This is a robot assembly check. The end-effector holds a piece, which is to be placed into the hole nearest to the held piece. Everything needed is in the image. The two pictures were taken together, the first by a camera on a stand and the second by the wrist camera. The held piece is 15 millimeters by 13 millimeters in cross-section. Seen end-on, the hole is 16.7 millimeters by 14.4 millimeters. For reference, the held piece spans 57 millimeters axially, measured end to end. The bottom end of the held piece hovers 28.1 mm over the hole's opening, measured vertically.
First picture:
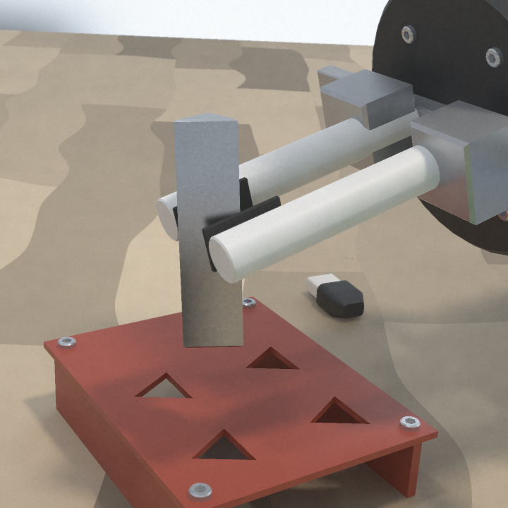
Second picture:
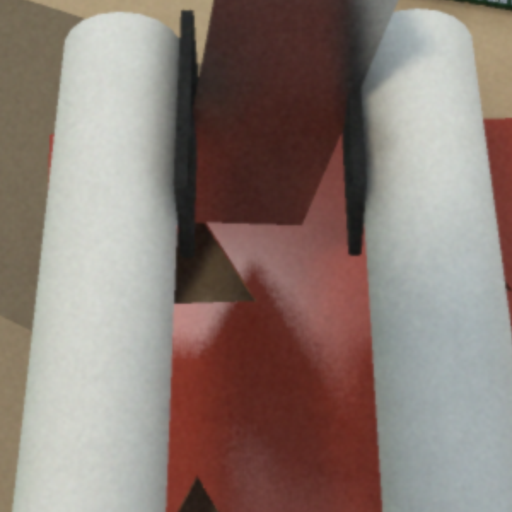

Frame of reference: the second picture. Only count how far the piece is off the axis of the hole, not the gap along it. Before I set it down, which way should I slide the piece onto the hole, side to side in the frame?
Left
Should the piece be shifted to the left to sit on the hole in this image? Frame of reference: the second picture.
Yes
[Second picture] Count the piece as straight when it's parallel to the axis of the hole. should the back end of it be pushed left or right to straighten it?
left
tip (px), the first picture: (214, 341)
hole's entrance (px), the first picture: (224, 448)
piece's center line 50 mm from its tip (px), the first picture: (207, 146)
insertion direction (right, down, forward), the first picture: [-0.05, 0.92, 0.38]
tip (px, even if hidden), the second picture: (237, 190)
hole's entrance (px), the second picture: (193, 268)
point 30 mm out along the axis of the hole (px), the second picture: (179, 188)
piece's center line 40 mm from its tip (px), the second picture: (282, 32)
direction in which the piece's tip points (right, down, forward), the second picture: [-0.14, 0.41, 0.90]
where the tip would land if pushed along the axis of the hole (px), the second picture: (242, 265)
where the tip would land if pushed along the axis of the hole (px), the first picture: (210, 436)
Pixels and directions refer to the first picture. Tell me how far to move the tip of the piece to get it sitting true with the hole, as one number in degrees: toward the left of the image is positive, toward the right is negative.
4°
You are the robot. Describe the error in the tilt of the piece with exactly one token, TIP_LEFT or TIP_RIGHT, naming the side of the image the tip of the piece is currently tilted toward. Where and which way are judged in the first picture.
TIP_RIGHT
